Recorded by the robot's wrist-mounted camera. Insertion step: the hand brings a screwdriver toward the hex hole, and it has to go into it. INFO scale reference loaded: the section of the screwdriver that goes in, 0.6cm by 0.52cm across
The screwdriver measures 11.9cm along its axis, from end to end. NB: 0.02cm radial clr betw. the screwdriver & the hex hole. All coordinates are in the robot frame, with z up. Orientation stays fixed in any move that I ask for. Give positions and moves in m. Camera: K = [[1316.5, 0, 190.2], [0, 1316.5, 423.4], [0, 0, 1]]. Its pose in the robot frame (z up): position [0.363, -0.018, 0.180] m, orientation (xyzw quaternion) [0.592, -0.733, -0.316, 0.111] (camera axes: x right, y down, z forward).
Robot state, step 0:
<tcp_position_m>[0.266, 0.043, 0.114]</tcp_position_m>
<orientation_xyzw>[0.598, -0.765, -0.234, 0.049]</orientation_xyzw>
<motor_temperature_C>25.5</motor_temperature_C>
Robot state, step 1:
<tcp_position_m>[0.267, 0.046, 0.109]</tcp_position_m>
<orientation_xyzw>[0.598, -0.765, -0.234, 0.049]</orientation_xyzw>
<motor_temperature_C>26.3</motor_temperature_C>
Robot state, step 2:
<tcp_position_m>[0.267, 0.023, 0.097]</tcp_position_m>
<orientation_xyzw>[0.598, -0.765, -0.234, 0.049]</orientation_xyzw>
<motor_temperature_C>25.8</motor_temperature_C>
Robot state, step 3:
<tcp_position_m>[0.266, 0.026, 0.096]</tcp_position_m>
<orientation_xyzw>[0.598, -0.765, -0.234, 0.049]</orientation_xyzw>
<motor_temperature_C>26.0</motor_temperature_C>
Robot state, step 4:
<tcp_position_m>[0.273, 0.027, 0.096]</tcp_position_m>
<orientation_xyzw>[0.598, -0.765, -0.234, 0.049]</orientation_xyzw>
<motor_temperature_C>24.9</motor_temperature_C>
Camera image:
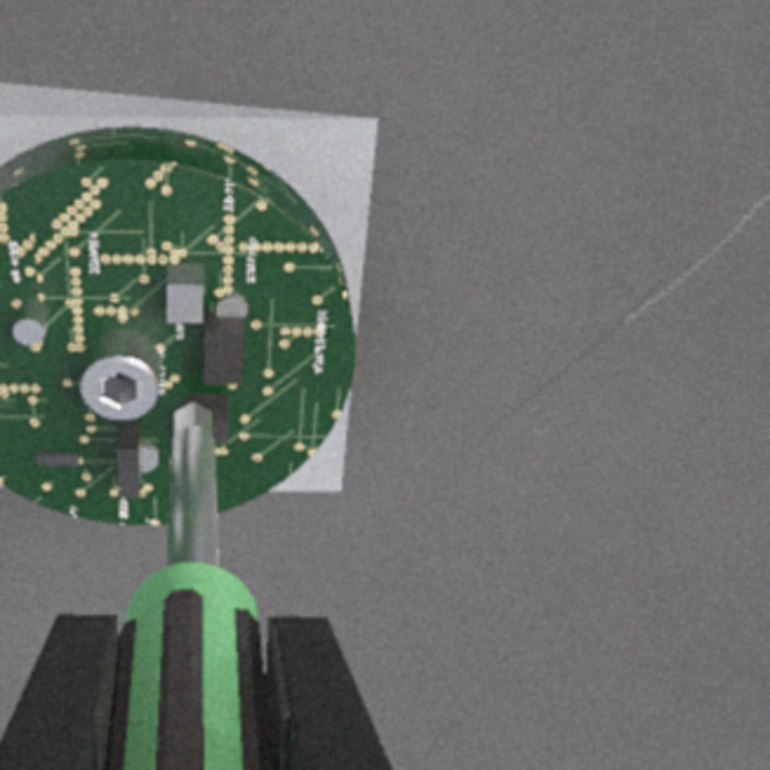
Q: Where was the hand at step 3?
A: [0.266, 0.026, 0.096]

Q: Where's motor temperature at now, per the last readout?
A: 24.9 C

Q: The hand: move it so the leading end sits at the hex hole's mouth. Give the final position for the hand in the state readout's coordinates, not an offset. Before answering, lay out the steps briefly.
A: Now at [0.273, 0.027, 0.096]
Move by [0.000, 0.015, -0.011]
x: 0.273 + 0.000 = 0.273
y: 0.027 + 0.015 = 0.042
z: 0.096 - 0.011 = 0.085
Final answer: [0.273, 0.042, 0.085]
